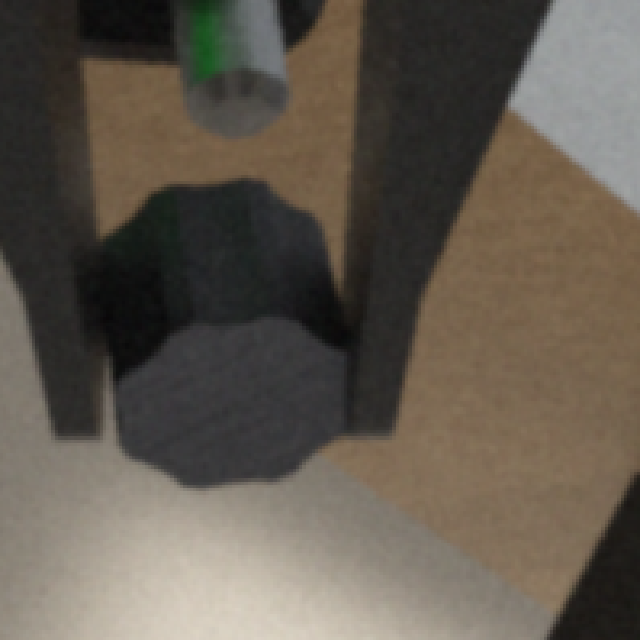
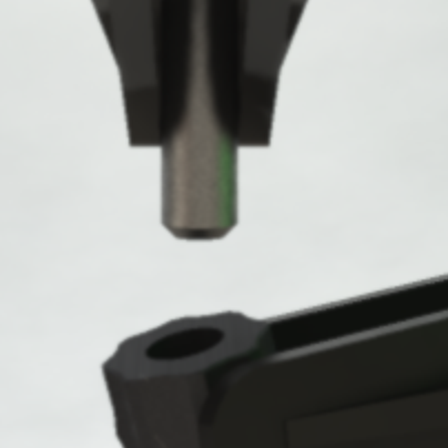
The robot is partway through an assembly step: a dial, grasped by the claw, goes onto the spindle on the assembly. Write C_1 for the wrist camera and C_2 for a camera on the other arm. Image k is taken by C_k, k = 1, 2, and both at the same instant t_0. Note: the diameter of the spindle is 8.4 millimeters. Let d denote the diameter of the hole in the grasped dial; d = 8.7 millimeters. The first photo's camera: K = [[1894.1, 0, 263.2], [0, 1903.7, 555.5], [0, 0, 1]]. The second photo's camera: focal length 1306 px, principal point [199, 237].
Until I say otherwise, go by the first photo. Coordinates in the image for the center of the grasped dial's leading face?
[210, 265]
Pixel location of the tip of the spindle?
[239, 118]
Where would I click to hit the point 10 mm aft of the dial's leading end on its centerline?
[227, 357]
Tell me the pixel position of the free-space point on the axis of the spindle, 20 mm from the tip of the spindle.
[271, 342]
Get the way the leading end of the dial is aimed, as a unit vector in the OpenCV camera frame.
[-0.14, -0.78, 0.61]
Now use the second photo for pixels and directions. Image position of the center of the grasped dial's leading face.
[184, 343]
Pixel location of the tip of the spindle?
[199, 237]
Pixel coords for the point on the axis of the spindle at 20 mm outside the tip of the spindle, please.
[199, 416]
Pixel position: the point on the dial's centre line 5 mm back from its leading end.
[195, 386]
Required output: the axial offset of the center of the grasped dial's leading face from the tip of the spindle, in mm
10.8
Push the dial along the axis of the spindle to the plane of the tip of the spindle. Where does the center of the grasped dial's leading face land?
[184, 243]
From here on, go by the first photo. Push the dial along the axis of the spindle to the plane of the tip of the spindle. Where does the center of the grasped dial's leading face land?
[195, 149]
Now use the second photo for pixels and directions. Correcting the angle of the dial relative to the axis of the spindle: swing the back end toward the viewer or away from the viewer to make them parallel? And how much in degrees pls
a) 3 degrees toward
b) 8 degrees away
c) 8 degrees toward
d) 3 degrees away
c
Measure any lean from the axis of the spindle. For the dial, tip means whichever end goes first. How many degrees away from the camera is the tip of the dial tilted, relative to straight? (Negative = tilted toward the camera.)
-8°
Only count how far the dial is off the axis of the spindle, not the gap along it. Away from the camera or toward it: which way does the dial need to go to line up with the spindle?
away
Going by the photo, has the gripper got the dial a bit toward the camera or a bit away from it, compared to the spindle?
A bit toward the camera, 4.8 mm.
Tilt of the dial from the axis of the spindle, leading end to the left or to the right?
Left
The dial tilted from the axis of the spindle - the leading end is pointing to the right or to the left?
Left
